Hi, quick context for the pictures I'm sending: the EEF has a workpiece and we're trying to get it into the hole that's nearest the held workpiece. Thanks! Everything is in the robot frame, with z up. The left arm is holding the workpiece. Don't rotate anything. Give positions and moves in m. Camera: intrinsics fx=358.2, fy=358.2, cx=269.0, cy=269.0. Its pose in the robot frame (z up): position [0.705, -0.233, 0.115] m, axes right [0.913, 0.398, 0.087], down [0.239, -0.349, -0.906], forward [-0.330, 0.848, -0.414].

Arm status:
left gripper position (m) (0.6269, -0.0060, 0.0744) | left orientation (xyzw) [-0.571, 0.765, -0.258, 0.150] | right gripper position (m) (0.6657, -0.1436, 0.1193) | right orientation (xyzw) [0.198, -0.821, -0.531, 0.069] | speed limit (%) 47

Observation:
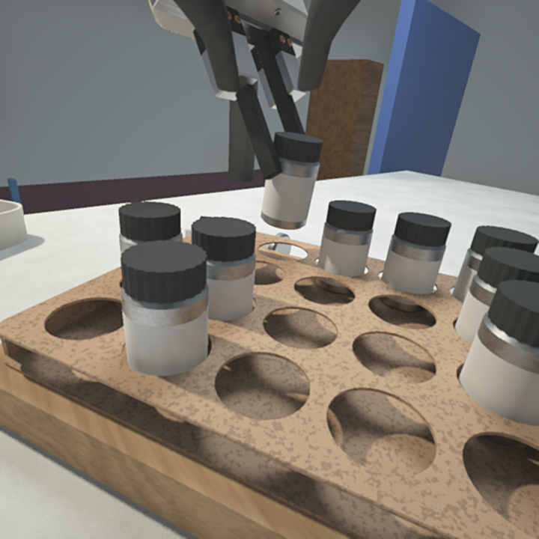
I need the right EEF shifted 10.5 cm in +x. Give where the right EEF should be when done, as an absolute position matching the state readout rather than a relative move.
(0.7707, -0.1436, 0.1193)

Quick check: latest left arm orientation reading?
[-0.571, 0.765, -0.258, 0.150]
